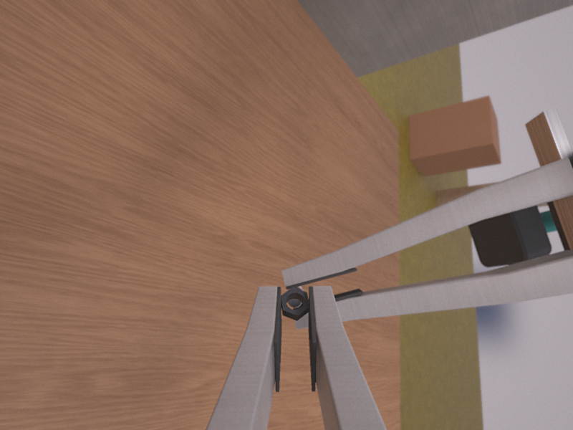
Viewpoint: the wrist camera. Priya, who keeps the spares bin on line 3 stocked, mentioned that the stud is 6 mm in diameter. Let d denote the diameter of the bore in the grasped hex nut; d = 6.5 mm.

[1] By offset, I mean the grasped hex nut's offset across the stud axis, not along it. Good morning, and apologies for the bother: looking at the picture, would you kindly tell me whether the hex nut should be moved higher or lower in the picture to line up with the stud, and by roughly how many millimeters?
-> Higher, by 1.8 mm

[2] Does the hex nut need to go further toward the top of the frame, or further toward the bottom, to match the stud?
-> Further toward the top

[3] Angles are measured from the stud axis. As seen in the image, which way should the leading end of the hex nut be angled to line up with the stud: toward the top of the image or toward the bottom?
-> top

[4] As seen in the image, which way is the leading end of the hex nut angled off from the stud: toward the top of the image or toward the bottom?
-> bottom

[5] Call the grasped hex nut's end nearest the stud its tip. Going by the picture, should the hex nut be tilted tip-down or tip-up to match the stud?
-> tip-up
